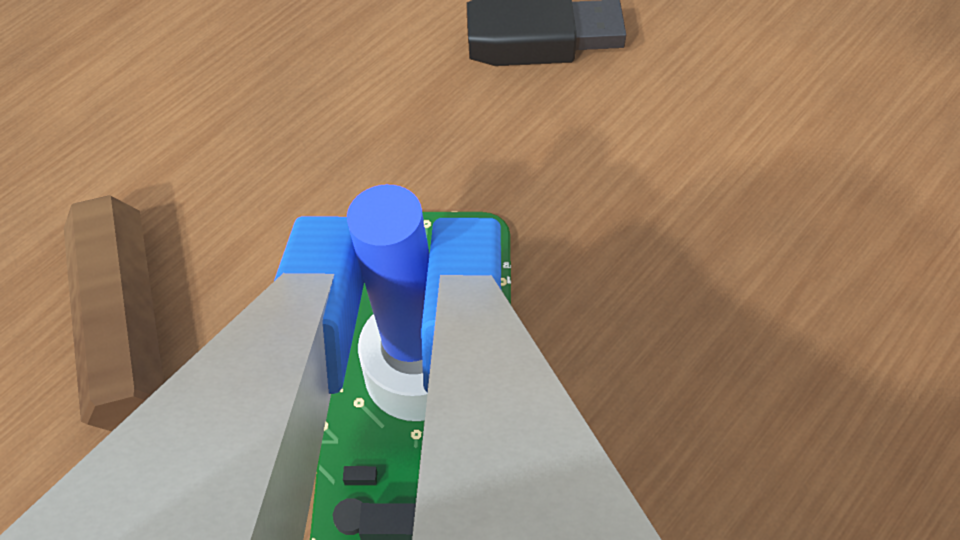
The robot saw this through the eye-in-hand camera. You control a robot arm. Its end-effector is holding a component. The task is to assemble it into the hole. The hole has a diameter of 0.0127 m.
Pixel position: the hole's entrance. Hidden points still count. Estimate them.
[414, 343]
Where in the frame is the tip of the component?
[412, 334]
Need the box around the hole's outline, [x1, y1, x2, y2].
[380, 314, 448, 374]
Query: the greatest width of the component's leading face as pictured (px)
63 px
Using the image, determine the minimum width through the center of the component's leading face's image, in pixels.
54 px
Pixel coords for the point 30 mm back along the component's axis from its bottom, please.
[389, 236]
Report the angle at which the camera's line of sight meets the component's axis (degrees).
30 degrees
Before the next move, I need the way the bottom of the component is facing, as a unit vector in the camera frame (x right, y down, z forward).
[0.06, 0.54, 0.84]
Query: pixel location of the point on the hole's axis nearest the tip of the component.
[411, 319]
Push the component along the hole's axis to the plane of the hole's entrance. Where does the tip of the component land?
[415, 357]
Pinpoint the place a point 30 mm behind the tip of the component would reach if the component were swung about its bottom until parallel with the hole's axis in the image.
[398, 236]
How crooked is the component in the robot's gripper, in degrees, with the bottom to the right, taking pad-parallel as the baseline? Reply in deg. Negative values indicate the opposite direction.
3
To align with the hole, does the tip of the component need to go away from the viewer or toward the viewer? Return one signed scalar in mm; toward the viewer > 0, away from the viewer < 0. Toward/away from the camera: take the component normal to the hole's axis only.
-2.9
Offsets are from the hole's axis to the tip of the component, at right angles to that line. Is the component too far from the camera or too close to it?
Too close to the camera, by 2.9 mm.
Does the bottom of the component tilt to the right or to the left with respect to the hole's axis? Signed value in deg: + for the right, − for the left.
3
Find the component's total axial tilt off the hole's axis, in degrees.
3 degrees
